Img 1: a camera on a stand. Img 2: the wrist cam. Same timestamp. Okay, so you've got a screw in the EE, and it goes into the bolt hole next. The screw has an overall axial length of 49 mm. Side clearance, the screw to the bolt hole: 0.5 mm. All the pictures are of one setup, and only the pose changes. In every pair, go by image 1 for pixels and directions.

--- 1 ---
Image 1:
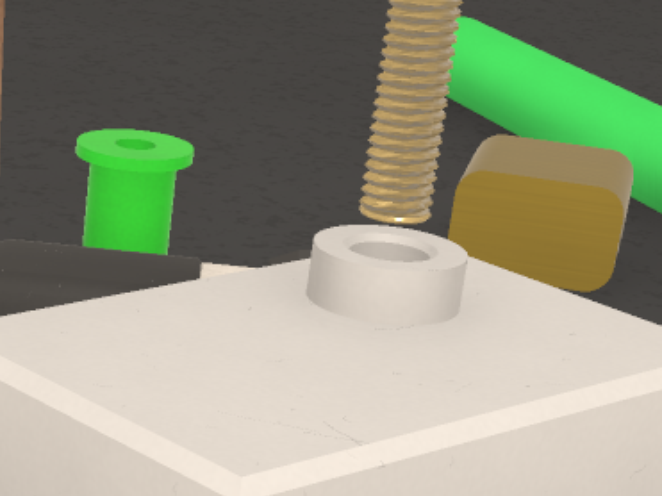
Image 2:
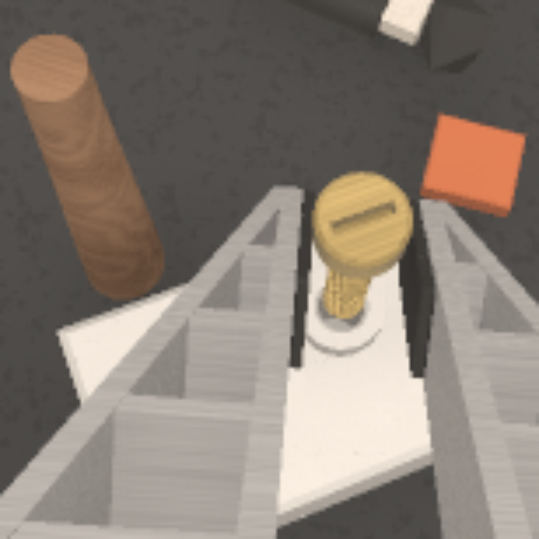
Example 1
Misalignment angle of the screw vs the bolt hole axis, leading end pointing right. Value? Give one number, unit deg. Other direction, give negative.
0

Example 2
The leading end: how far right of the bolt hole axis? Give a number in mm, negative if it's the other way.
-0.1

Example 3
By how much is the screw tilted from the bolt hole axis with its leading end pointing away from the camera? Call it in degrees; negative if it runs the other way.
0
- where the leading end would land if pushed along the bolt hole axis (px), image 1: (389, 246)
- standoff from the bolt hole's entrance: 3.6 mm

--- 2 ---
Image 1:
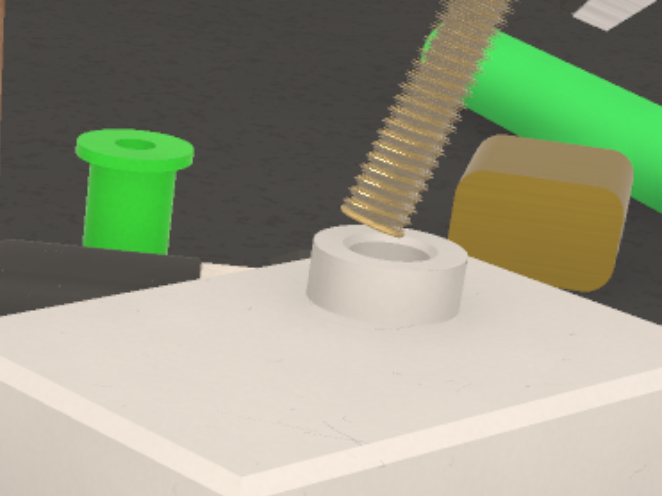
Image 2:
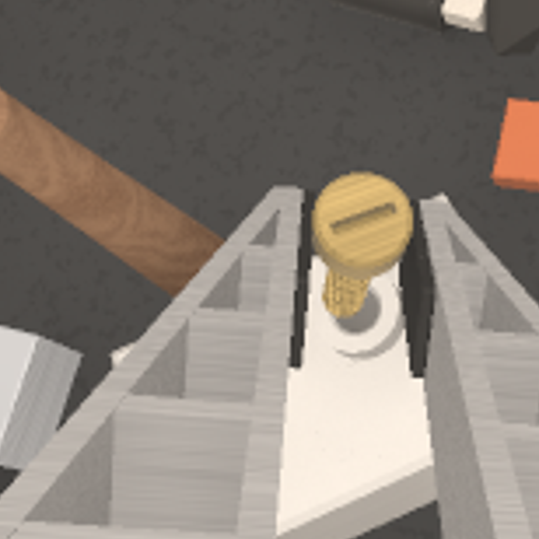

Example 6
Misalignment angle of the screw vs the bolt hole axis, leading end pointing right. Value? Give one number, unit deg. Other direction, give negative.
-18

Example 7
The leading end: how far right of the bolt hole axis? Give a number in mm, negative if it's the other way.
-2.5

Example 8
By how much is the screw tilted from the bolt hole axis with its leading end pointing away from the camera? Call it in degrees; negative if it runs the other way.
-9
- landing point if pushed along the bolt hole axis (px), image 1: (368, 242)
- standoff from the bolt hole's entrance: 2.2 mm

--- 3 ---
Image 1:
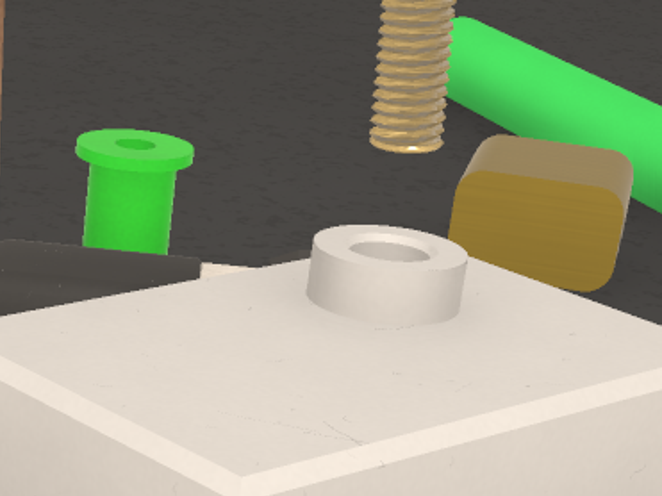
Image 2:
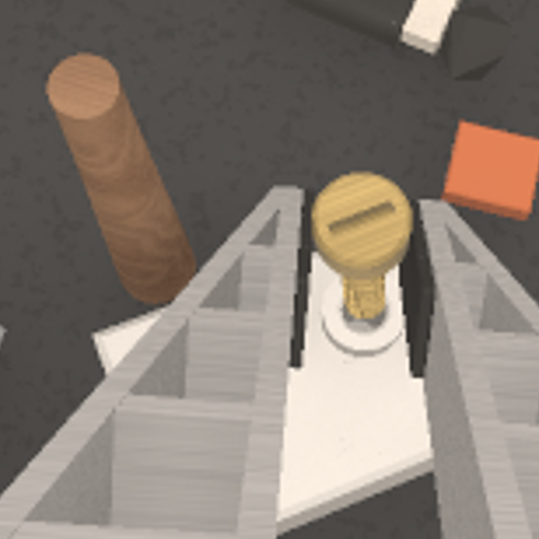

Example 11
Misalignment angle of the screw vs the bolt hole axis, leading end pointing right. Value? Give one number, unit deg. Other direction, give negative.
3

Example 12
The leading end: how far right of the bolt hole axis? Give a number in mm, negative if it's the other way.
0.0

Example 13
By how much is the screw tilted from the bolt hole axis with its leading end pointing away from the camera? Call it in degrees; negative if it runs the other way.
1
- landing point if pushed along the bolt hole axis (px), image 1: (389, 250)
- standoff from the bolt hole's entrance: 12.0 mm

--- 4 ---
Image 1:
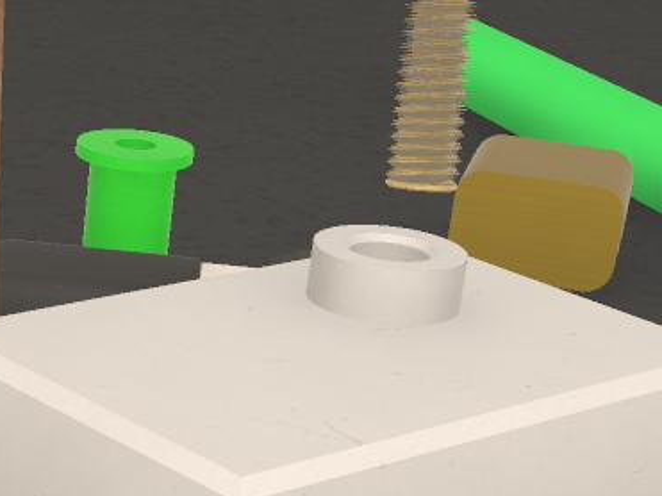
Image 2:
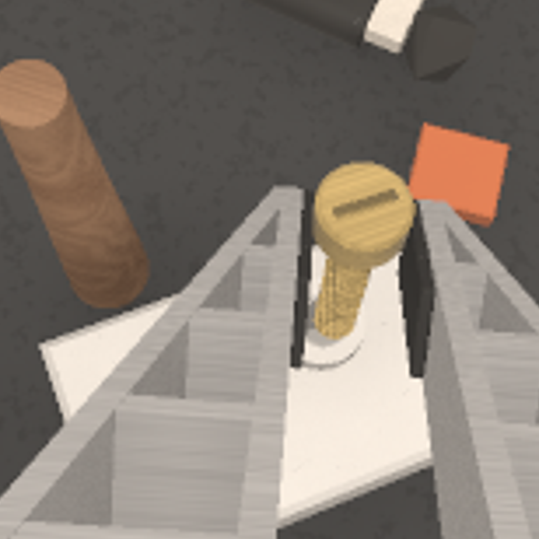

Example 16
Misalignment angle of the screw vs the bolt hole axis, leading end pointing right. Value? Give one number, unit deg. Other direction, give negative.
2

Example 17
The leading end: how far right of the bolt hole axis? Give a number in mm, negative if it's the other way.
2.3

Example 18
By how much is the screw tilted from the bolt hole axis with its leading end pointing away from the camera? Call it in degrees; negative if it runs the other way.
-9
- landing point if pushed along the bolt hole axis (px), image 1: (411, 250)
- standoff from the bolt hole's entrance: 7.2 mm

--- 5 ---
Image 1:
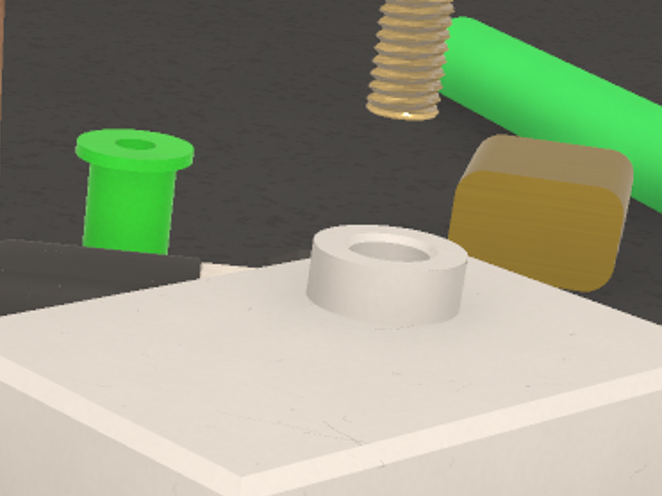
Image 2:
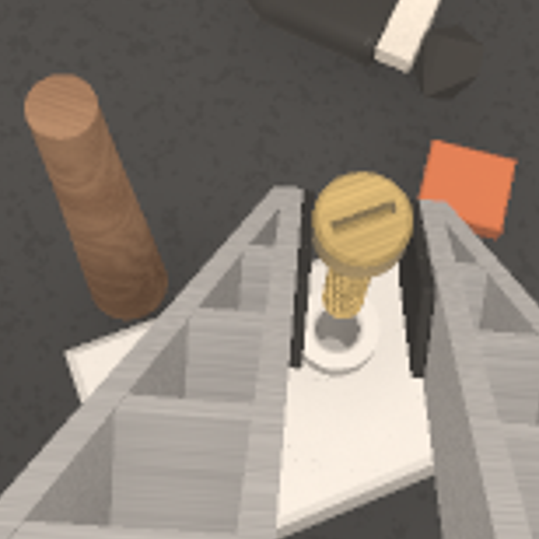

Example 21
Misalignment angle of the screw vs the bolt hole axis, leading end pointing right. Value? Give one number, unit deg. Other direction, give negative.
0

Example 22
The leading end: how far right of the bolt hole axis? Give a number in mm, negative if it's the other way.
-1.0

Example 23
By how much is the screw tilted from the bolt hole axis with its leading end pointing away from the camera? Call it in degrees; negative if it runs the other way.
0
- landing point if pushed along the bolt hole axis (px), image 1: (382, 241)
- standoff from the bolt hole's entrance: 14.7 mm
